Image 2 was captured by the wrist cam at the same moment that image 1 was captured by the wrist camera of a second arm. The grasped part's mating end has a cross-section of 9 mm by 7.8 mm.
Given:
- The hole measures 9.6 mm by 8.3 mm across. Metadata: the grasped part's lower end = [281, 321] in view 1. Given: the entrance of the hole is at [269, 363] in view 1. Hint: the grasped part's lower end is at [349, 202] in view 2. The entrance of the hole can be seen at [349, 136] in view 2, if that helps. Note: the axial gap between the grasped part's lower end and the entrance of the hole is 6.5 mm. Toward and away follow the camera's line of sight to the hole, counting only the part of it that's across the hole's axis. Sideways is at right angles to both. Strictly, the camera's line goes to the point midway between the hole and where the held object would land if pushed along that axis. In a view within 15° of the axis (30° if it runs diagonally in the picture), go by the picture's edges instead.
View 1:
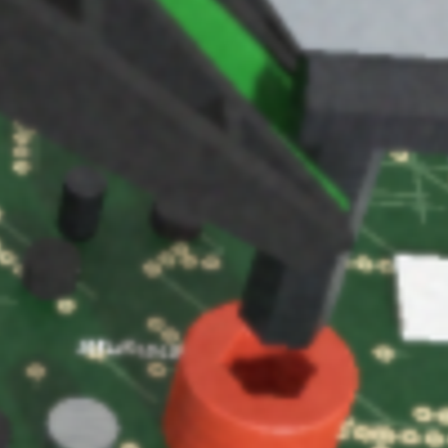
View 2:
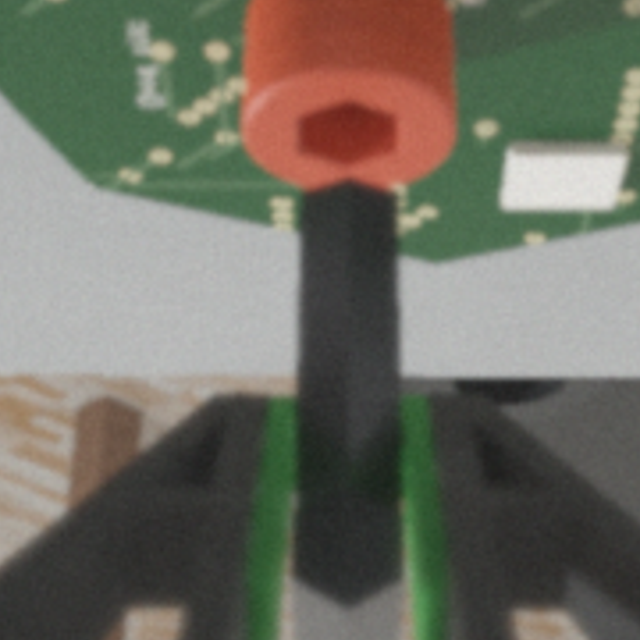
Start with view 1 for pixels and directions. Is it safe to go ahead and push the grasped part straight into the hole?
Yes. It's lined up and straight, so guide it straight in.
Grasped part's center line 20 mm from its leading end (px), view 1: [324, 182]
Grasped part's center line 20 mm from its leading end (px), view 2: [348, 431]
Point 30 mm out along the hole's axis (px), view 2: [347, 476]
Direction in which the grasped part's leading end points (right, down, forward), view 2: [0.00, -0.85, 0.53]
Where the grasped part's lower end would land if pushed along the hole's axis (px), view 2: [349, 136]
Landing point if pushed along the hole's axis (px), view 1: [268, 362]
